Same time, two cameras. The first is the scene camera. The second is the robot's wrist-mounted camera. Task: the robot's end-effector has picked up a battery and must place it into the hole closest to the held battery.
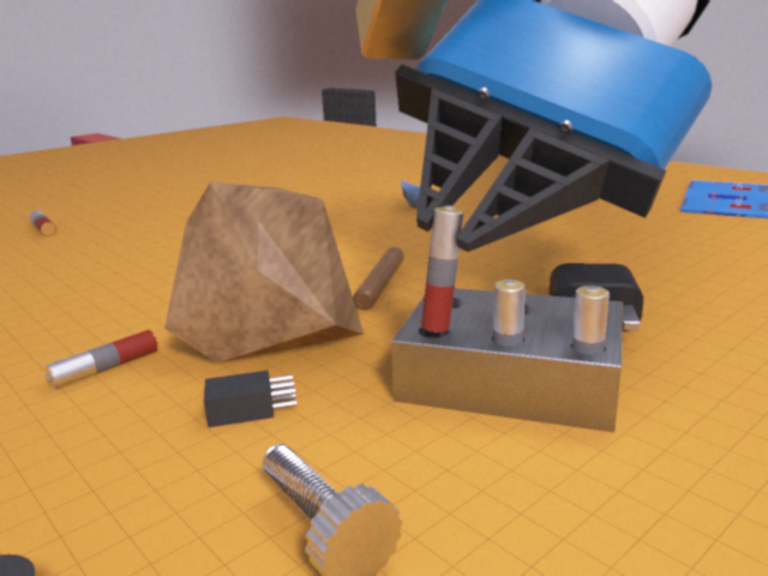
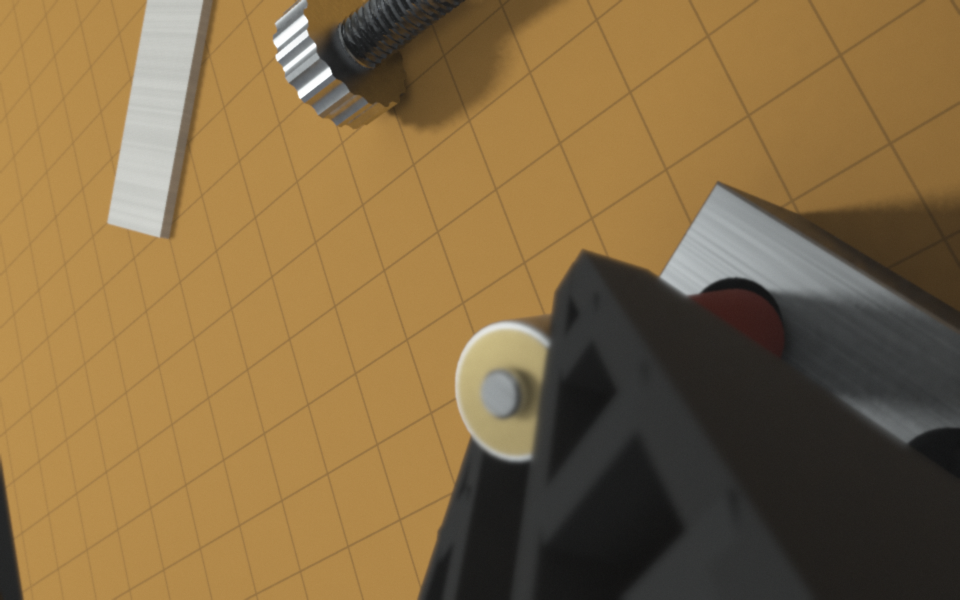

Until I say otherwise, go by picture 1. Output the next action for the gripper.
Swing the battery's rear end 7° to the left and 4° toward the viewer, pivoting on its tip. Shift the battery 1 mm to the left and 1 mm toward the viewer. Then guide it straight in.
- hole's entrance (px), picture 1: [433, 331]
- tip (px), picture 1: [435, 327]
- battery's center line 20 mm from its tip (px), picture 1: [441, 275]
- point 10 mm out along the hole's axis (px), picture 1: [433, 306]
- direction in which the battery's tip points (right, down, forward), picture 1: [-0.09, 0.95, 0.30]
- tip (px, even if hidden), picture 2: [738, 336]
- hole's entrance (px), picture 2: [732, 328]
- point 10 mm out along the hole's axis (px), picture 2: [692, 323]
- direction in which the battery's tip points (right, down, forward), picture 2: [0.60, -0.06, 0.80]
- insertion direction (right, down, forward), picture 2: [0.62, 0.08, 0.78]
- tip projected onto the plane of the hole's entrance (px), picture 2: [741, 337]
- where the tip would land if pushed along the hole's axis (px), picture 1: [435, 329]
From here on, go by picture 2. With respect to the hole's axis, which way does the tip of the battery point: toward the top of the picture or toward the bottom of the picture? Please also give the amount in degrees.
up, 8°
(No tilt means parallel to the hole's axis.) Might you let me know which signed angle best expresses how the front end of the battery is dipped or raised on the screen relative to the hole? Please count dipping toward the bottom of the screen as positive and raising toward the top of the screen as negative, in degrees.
-8°
